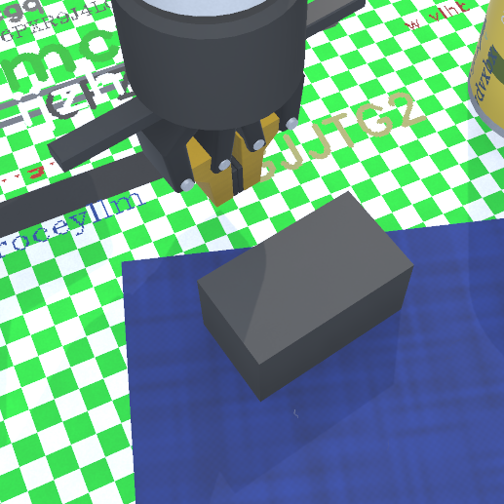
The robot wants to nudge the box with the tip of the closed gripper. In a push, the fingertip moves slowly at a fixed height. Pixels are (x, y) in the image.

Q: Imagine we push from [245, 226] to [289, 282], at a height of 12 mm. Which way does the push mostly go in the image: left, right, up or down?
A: down

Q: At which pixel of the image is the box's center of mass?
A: [304, 295]

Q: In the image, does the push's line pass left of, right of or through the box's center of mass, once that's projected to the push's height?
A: Through it

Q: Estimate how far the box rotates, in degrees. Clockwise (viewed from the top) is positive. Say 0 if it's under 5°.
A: 0
